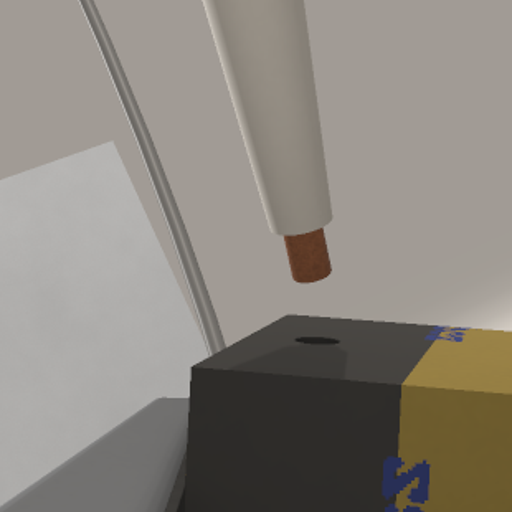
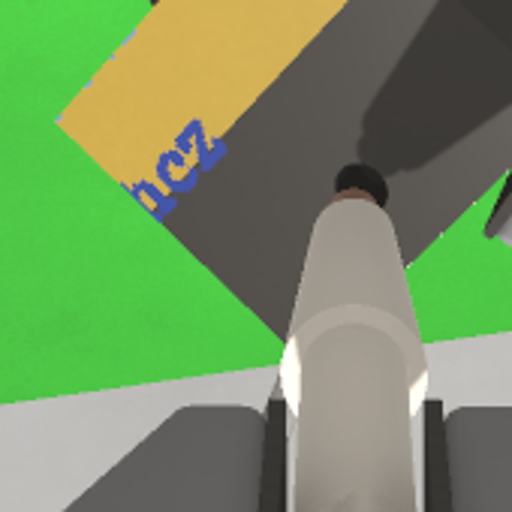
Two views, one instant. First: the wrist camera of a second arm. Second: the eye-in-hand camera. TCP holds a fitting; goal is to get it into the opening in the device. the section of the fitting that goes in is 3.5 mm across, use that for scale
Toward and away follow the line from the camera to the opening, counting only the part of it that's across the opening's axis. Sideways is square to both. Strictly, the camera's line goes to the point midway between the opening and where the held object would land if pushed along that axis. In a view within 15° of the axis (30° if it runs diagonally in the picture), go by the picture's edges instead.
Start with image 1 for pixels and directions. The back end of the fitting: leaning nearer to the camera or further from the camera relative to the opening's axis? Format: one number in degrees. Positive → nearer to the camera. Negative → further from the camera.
17
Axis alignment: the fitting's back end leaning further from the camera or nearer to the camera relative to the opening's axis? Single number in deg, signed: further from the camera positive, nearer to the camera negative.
-17
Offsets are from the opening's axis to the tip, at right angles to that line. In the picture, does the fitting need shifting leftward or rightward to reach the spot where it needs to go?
It needs shifting rightward.
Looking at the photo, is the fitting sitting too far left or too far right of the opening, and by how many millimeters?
Too far left, 0.8 mm
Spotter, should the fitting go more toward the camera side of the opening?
No
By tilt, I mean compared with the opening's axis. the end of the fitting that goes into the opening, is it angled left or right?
right
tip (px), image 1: (312, 274)
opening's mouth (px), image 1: (317, 340)
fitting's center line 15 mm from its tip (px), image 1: (278, 112)
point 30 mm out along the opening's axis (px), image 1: (334, 6)
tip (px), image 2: (353, 211)
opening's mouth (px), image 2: (361, 189)
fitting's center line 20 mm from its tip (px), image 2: (354, 327)
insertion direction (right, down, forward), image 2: [0.37, -0.29, 0.88]
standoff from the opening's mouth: 6.0 mm
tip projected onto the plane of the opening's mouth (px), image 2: (382, 174)
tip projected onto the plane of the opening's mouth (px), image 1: (308, 344)
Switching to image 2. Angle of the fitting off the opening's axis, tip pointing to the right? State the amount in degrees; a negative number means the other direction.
-12
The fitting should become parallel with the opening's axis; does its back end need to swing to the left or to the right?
left
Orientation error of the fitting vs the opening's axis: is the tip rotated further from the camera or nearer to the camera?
further
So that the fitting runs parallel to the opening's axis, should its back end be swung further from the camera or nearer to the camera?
further
